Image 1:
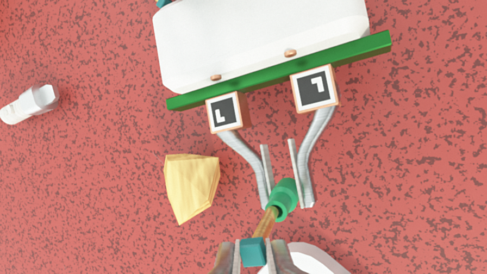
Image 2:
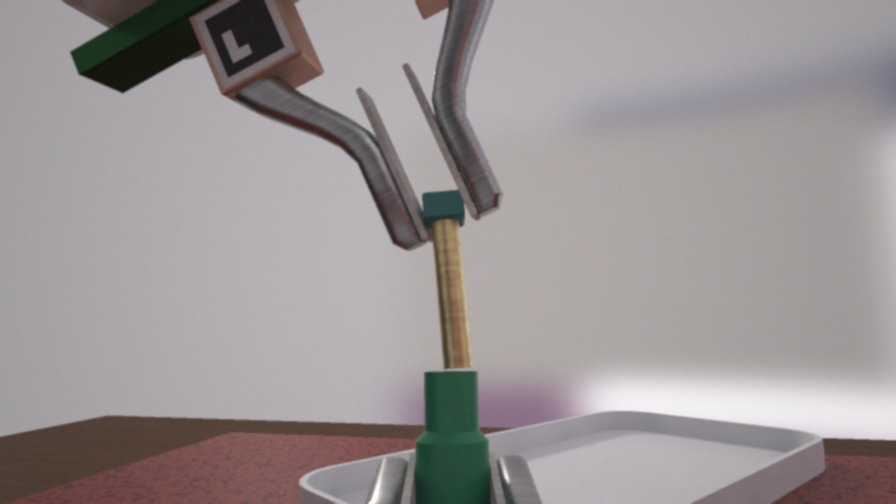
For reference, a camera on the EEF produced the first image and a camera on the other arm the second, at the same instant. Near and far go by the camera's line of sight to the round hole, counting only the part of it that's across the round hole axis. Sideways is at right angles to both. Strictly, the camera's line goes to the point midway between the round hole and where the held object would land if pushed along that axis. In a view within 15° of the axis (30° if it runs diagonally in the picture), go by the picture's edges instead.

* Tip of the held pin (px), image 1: [272, 211]
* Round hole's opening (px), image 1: [275, 211]
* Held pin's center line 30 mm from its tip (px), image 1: [251, 256]
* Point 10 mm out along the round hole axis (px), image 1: [268, 223]
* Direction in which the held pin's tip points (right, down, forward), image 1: [0.30, -0.21, 0.93]
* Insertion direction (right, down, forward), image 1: [0.37, -0.22, 0.90]
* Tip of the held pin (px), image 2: [458, 367]
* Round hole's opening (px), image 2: [450, 371]
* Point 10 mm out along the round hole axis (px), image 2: [449, 311]
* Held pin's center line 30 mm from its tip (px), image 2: [442, 196]
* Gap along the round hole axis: 0.6 mm
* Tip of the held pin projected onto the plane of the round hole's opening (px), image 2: [458, 371]
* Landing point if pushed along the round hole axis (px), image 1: [272, 211]
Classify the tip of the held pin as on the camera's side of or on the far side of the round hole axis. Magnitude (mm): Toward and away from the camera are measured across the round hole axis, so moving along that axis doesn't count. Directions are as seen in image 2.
Camera's side, 0.2 mm
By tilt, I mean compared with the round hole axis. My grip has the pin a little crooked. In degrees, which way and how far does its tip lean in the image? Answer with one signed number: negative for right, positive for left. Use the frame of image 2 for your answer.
-4.2°
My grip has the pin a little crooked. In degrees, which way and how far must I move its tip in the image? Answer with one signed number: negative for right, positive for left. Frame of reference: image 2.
4.2°
